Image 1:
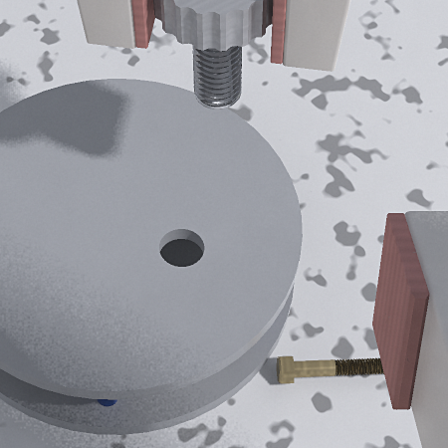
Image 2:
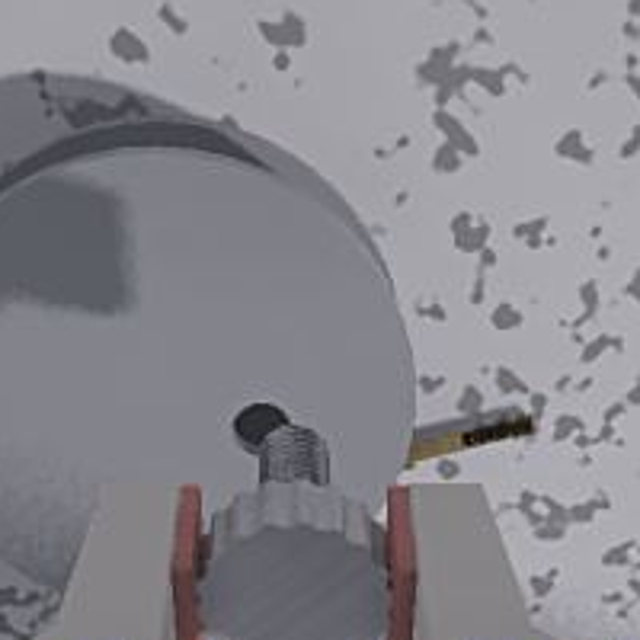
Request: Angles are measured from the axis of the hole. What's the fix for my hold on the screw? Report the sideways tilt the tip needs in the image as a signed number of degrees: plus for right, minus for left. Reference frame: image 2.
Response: -2.6°
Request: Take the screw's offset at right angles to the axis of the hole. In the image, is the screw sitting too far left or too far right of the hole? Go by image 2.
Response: Right
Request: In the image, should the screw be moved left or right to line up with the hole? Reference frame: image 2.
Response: Left
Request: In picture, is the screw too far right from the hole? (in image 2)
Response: Yes
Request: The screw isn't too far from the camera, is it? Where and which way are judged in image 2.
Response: No, it isn't.
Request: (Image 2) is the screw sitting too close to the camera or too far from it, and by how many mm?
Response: too close to the camera, 15 mm
